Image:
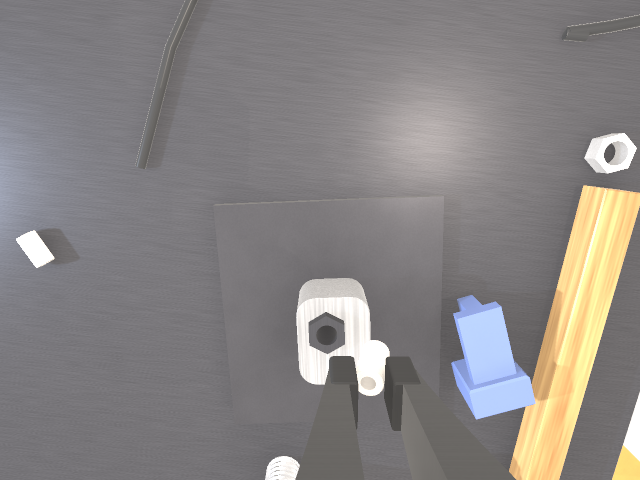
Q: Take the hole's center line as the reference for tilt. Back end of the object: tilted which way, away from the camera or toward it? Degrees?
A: Away from the camera, 3°

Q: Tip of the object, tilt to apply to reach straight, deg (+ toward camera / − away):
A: -3°

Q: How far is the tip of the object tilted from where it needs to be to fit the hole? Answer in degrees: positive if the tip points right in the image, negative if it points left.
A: +15°

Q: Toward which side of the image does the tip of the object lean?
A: Right

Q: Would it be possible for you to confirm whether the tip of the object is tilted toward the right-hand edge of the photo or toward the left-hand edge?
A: It is tilted toward the right-hand edge.

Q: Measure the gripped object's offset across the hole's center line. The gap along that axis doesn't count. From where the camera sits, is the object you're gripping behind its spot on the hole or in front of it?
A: In front

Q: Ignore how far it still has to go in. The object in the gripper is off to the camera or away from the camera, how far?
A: To the camera, 12 mm.

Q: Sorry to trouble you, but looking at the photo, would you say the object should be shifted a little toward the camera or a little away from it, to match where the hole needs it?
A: away

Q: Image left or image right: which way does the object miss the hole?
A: Image right

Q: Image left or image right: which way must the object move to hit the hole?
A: Image left
